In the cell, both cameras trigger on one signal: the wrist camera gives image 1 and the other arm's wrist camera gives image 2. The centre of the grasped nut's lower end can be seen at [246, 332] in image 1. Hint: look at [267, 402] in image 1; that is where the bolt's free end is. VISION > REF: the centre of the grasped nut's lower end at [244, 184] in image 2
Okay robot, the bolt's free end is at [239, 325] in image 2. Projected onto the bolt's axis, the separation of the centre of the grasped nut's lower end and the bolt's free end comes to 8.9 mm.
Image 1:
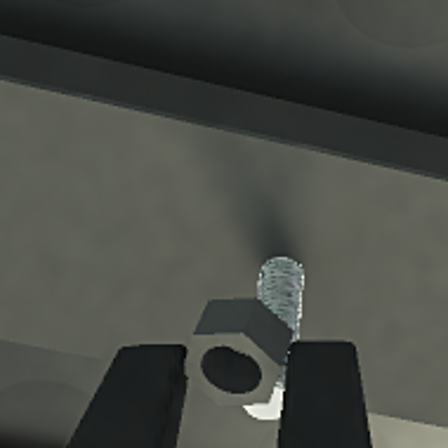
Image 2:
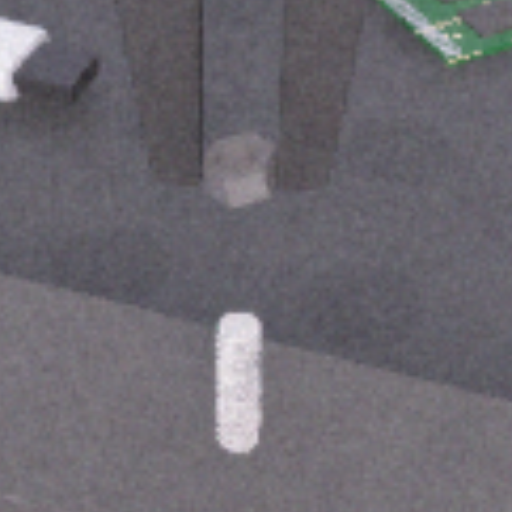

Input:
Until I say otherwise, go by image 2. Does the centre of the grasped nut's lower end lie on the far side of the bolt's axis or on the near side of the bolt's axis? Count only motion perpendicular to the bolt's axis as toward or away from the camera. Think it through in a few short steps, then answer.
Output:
Image 2: leading end at [244, 184], bolt at [239, 325]
Image 1: leading end at [246, 332], bolt at [267, 402]
Let g be the gap along the axis, d the offset away from image 2's camera, and s the offset to the right in image 2
s ≈ 0.6 mm
In image 2 it looks 19.8 mm out along the axis: 0.74 g + 0.68 d = 19.8
In image 1 it looks -6.6 mm out along the axis: 0.74 g - 0.67 d - 0.12 s = -6.6
Solving: g = 8.8 mm, d = 19.5 mm
Answer: far side

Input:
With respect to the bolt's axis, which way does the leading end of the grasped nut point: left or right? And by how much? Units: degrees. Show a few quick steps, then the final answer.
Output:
Leading end at [244, 184]
10 mm back along its center line: [230, 129]
If it were straight, that would be at [245, 127]
The difference has a component of 14.8 px left
At about 7.25 px/mm, that's 14.8 / 7.25 = 2.0 mm
Its back end leans asin(2.0 / 10) = 12° that way, so its leading end points right
Answer: right, 12 degrees

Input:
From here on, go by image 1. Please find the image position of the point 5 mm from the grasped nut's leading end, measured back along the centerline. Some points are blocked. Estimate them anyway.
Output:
[231, 369]

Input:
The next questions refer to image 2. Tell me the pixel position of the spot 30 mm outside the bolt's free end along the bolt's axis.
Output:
[241, 148]

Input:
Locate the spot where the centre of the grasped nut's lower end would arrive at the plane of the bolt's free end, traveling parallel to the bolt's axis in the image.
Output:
[244, 233]

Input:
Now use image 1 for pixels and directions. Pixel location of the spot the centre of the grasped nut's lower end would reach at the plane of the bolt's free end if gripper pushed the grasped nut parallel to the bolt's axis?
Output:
[254, 272]

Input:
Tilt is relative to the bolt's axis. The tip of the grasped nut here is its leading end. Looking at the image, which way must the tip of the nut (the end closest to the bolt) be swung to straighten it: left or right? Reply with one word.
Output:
left

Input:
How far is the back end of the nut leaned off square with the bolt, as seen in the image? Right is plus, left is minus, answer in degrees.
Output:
-11°
